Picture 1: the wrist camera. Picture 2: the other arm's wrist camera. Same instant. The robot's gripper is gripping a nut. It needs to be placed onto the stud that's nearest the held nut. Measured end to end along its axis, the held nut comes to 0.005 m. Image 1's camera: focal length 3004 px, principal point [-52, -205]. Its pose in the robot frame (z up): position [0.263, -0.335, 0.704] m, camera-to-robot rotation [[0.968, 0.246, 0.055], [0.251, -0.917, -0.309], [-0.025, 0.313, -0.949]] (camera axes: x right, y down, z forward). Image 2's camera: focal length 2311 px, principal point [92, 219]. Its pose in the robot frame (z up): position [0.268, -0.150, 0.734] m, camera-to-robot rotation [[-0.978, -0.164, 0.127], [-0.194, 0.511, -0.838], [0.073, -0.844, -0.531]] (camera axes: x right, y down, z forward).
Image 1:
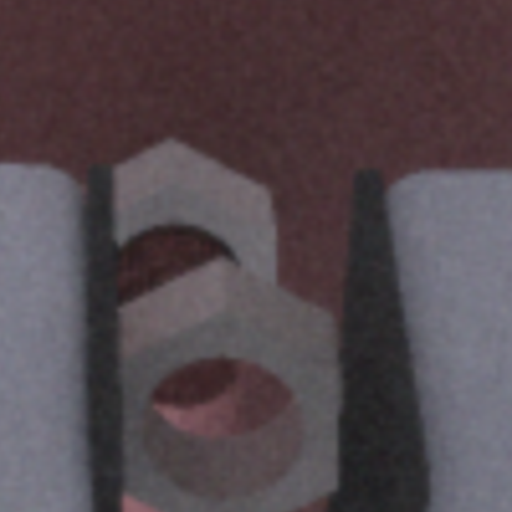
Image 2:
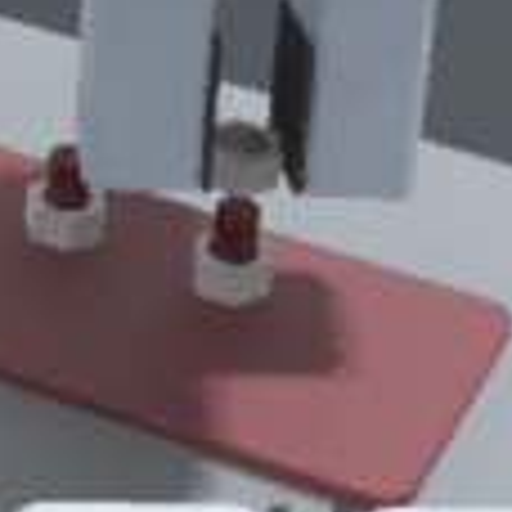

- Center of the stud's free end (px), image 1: [180, 354]
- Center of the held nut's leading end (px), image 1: [219, 368]
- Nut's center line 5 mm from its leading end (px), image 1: [222, 428]
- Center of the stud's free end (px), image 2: [238, 207]
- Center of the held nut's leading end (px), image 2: [235, 176]
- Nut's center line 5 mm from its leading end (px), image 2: [241, 141]
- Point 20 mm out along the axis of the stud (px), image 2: [256, 67]
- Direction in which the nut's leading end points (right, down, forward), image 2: [-0.11, 0.84, 0.52]
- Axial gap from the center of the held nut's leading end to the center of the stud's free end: 6.1 mm
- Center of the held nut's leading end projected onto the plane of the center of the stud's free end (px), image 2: [230, 218]
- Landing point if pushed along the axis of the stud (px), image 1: [211, 302]

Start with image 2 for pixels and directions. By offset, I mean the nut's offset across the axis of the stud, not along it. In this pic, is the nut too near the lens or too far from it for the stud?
Too near

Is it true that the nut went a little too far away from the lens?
No

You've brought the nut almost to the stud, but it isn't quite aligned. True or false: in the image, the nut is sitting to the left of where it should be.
True

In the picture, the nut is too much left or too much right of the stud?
Too much left
